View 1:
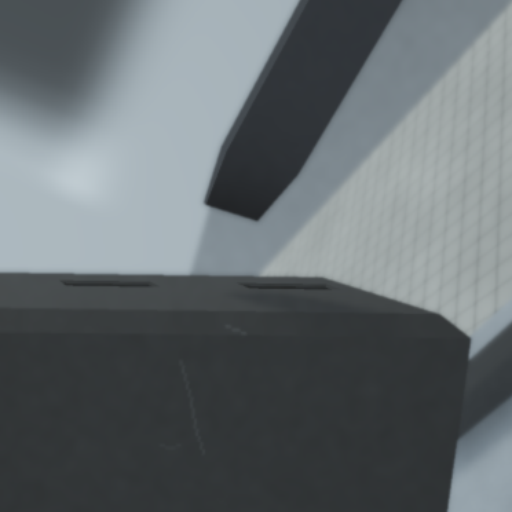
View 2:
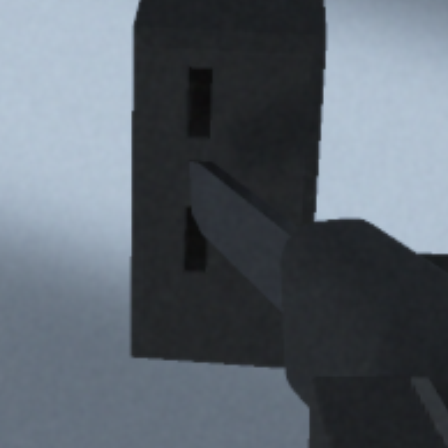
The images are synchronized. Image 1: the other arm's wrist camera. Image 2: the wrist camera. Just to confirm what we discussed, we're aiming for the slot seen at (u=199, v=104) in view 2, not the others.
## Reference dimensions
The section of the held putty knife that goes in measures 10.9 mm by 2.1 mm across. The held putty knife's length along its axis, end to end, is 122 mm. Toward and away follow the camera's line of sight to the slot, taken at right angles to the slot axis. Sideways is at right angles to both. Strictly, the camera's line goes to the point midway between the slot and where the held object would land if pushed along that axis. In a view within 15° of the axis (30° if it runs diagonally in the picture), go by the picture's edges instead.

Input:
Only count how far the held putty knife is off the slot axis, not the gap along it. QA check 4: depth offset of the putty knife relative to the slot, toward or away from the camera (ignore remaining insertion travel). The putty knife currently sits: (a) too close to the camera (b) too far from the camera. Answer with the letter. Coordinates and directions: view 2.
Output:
b

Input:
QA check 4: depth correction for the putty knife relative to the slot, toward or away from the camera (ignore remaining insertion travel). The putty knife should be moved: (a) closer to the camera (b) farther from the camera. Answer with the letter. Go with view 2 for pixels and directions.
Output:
a

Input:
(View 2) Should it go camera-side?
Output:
Yes.

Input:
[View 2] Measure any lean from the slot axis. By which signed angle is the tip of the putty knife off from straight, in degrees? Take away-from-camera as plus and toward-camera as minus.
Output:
+19°

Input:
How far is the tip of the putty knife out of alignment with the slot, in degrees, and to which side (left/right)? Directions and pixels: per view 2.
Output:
17 degrees, left

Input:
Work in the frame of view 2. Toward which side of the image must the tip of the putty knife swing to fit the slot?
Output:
Right

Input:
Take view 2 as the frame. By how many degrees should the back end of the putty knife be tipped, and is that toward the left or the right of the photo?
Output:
17°, toward the left.
